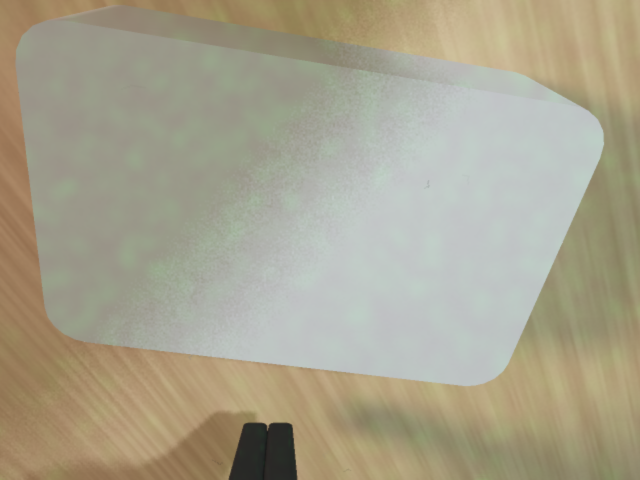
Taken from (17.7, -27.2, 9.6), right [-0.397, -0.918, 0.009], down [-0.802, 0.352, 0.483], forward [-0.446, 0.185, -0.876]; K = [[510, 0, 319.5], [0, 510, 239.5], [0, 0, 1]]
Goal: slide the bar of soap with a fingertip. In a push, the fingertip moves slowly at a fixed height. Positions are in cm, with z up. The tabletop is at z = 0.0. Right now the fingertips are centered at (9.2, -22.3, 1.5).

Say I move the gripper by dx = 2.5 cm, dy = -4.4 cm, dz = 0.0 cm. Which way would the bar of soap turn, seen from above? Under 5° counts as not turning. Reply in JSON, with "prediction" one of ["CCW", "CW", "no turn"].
{"prediction": "CCW"}

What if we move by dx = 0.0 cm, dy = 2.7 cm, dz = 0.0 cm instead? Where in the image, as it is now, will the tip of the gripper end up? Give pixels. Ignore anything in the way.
(167, 469)

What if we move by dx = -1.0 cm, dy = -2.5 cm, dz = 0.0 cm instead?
(384, 435)
